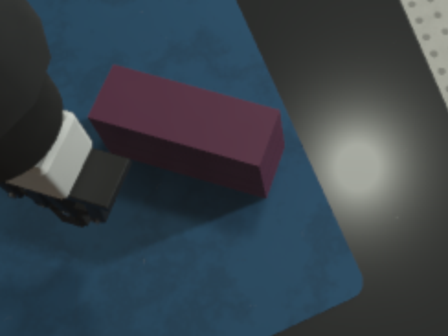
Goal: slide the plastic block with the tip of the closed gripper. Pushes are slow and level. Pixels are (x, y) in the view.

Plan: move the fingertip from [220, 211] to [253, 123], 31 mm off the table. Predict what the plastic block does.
It slides, and turns counterclockwise by about 35° (seen from above).
